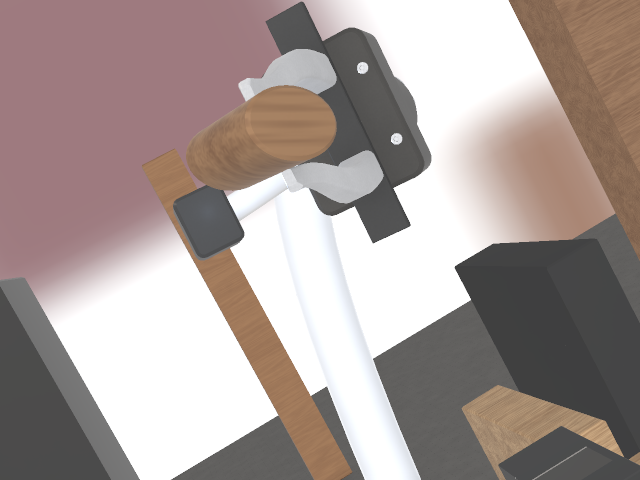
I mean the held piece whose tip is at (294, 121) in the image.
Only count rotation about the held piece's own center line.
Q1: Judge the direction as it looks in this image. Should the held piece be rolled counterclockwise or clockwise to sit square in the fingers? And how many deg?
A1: counterclockwise, 19 deg
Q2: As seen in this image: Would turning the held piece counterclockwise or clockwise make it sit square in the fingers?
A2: counterclockwise
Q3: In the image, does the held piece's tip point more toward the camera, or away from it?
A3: toward
